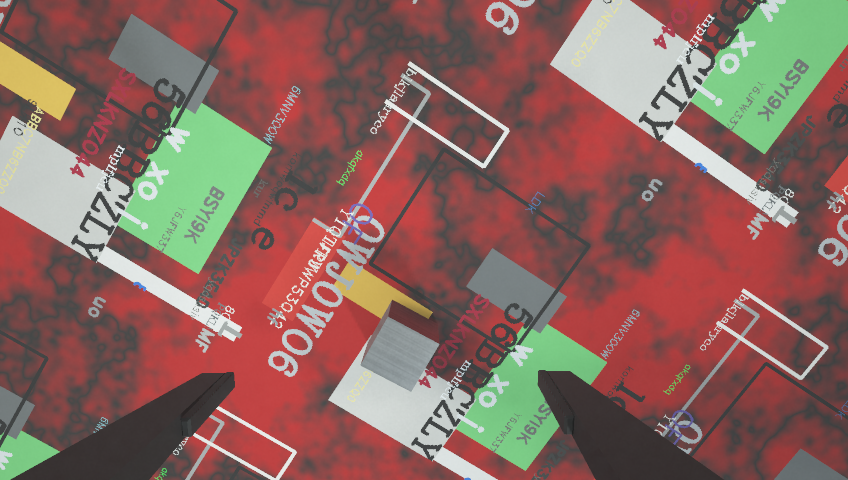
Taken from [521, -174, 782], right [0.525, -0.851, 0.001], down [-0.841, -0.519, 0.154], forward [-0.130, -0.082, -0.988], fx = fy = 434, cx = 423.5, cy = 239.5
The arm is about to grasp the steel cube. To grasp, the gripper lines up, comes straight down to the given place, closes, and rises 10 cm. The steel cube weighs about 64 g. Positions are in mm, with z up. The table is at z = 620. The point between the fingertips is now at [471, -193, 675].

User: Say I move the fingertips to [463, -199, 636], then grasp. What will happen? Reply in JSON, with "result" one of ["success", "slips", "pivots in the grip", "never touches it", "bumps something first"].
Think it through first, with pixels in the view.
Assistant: Open fingertips: [285, 352] and [508, 351]
Their height above the table: 16 mm
Way in: clear.
The fingers overlap it by 4 mm from their tips.
Width at the pads: 24 mm
Once gripped, the pads press on it about 20° from head-on.
Weight: about 64 g
Center of mass: [401, 343], 1 mm horizontally from the middle of where it's gripped
The pads can hold that.
Answer: {"result": "success"}
